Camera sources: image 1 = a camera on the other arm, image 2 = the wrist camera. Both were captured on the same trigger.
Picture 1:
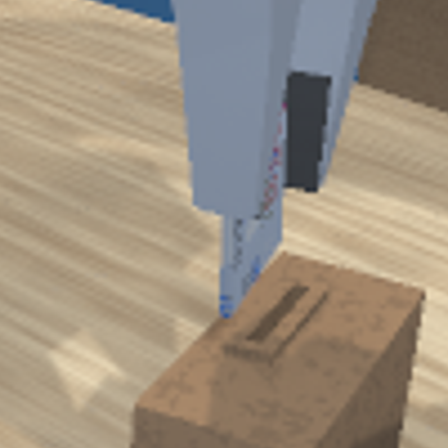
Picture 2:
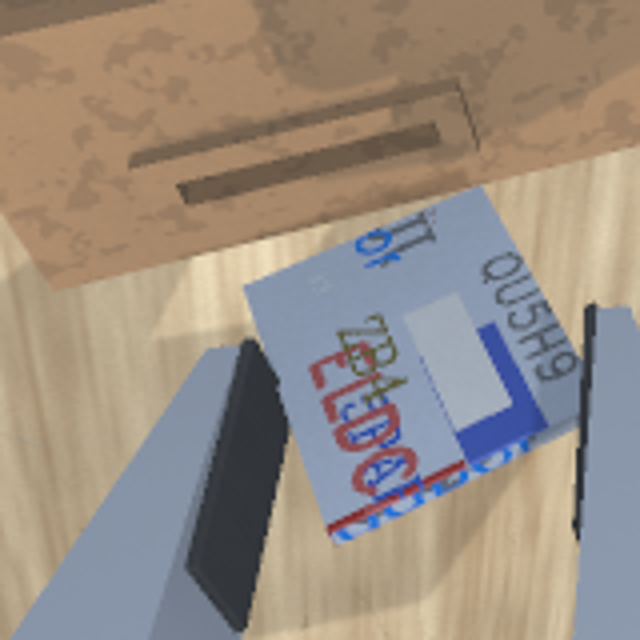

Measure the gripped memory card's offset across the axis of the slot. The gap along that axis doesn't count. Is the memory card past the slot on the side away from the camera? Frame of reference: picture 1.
No
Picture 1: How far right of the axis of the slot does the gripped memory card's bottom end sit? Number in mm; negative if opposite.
-5.8
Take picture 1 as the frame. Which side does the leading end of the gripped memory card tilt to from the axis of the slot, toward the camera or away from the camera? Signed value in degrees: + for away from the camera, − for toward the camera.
14
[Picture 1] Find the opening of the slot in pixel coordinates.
(278, 312)
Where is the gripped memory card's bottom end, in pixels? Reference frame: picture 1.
(251, 278)
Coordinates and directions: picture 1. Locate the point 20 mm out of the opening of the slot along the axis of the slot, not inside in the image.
(288, 215)
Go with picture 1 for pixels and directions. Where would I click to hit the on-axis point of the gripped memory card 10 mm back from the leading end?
(252, 236)
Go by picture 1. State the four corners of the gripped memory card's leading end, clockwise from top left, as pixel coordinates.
(271, 239), (281, 242), (230, 320), (219, 316)
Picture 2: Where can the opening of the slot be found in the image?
(311, 164)
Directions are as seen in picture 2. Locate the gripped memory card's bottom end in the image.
(367, 240)
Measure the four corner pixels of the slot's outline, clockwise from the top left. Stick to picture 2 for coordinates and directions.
(174, 184), (434, 121), (443, 144), (187, 207)
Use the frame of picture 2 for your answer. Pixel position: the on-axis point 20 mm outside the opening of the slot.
(316, 315)
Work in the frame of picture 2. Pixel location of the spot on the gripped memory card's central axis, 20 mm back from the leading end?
(429, 376)
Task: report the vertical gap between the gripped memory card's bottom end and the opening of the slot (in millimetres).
7.5
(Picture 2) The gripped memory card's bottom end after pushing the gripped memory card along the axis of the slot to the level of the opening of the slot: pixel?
(363, 187)
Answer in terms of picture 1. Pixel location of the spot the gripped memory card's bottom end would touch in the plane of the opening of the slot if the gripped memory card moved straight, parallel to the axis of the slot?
(248, 314)
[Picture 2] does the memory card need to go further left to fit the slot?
yes
